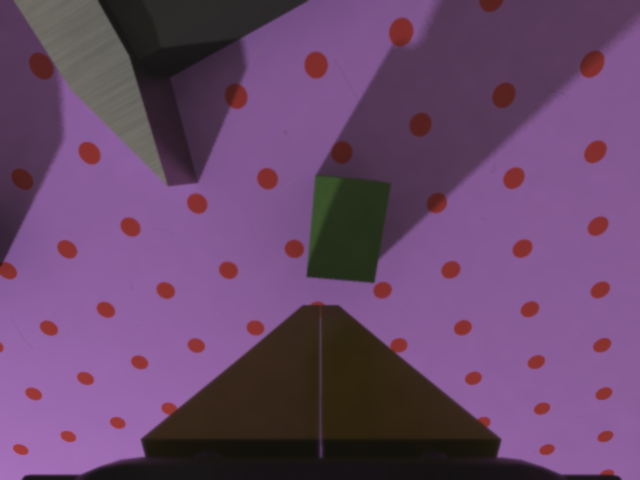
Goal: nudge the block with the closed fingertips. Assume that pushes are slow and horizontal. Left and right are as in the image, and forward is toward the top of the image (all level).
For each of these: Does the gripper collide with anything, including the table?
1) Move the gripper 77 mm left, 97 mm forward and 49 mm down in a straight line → Yes
